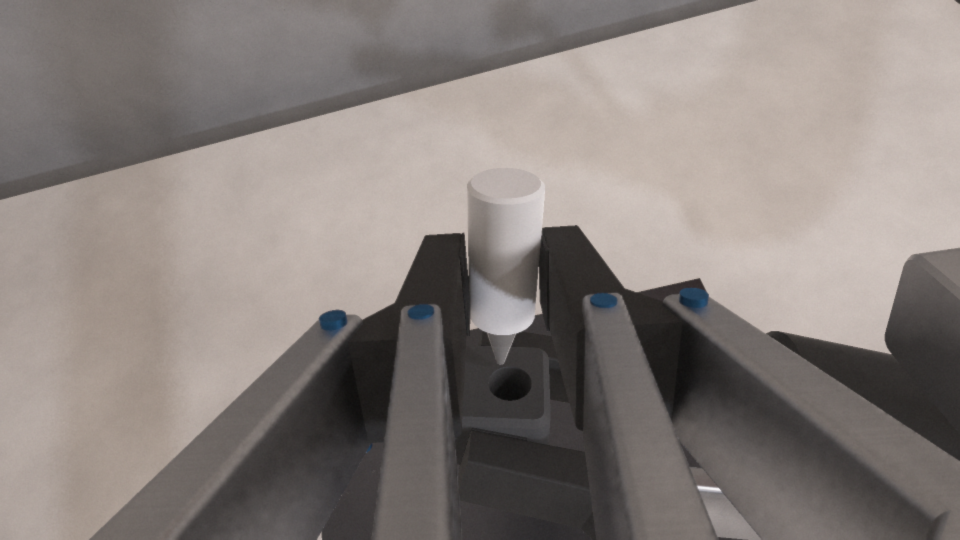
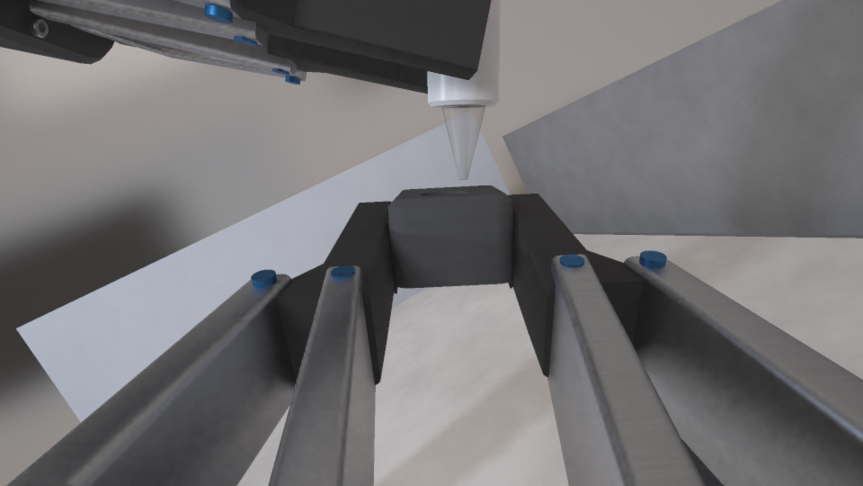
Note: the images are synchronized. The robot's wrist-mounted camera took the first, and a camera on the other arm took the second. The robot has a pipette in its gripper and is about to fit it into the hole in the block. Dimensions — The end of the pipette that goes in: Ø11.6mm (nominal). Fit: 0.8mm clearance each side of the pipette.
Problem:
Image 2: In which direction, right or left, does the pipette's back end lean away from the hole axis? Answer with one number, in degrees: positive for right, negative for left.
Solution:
2
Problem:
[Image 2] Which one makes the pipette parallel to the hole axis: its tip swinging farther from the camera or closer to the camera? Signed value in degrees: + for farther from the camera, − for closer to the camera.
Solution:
-2
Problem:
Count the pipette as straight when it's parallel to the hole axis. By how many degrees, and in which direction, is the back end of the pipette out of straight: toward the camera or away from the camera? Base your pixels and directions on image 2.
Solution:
2°, toward the camera
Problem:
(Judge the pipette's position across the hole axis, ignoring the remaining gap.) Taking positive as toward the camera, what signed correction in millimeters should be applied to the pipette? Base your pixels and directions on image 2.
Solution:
+3 mm
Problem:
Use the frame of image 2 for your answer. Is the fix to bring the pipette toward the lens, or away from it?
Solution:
Toward the lens, 3 mm.
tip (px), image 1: (500, 362)
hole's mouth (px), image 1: (509, 383)
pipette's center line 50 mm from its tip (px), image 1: (504, 219)
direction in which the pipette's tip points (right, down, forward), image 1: [0.00, 0.81, 0.59]
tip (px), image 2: (463, 179)
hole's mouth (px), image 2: (444, 193)
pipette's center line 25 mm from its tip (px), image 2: (463, 81)
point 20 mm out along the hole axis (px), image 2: (440, 115)
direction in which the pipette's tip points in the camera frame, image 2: [0.01, 0.97, 0.24]
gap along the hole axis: 3 mm
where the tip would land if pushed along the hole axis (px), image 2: (463, 191)
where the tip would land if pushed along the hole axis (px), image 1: (500, 369)
